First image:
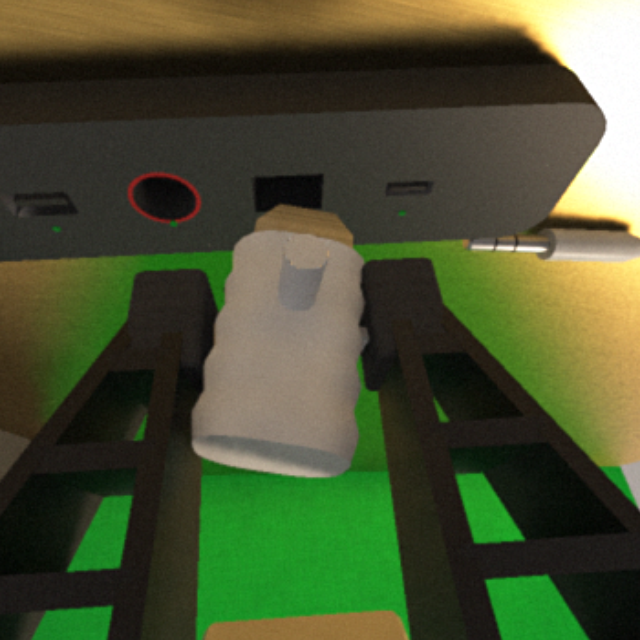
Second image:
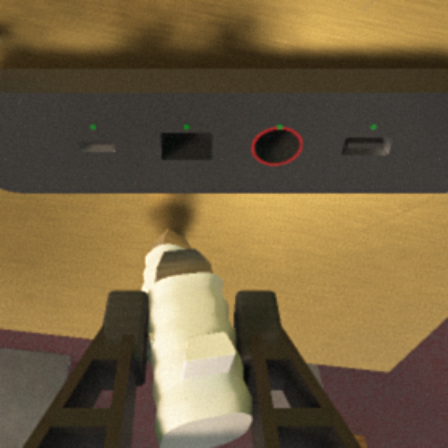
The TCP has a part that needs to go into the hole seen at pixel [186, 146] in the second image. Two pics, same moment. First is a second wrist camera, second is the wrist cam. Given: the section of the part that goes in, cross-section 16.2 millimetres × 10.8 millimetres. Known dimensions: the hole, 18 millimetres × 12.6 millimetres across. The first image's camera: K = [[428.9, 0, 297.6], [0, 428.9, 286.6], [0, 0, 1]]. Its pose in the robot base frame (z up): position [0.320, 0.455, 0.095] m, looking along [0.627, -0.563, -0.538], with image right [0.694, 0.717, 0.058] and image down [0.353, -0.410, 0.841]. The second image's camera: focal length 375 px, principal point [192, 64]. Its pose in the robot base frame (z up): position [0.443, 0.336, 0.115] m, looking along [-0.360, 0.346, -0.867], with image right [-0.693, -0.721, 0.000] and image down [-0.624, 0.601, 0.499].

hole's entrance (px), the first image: [288, 193]
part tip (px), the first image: [305, 221]
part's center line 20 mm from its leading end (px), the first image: [291, 315]
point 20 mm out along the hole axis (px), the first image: [291, 255]
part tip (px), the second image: [178, 256]
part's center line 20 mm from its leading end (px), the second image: [189, 325]
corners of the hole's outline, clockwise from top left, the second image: [160, 132], [212, 132], [211, 160], [161, 160]
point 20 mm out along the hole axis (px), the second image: [186, 192]
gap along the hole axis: 0.027 m
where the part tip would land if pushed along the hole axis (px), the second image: [180, 187]
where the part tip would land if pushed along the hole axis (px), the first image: [296, 126]
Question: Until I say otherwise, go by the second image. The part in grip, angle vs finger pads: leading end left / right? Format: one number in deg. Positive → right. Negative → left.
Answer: -10
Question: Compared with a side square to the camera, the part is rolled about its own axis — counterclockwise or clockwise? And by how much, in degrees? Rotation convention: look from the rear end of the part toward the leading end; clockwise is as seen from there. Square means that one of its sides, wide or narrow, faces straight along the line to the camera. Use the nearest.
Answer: clockwise, 11°
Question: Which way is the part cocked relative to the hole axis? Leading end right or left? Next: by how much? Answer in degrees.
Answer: left, 10°
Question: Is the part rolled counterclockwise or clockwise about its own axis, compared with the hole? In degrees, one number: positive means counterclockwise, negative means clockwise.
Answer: -7
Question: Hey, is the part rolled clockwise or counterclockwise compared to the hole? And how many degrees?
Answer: clockwise, 7°
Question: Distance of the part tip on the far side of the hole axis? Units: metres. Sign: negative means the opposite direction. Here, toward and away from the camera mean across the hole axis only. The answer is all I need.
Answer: +0.020
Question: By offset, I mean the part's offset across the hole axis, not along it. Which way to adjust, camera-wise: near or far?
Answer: Near.
